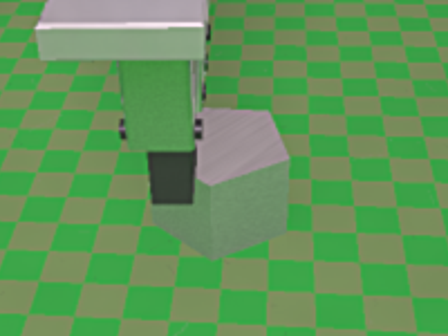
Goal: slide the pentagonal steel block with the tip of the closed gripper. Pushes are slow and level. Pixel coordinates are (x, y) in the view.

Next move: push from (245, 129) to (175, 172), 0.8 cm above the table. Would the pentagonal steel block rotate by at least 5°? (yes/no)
yes

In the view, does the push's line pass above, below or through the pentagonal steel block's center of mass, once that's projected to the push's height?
Above it

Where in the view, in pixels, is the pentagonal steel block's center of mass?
(220, 178)

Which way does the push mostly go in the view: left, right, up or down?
left
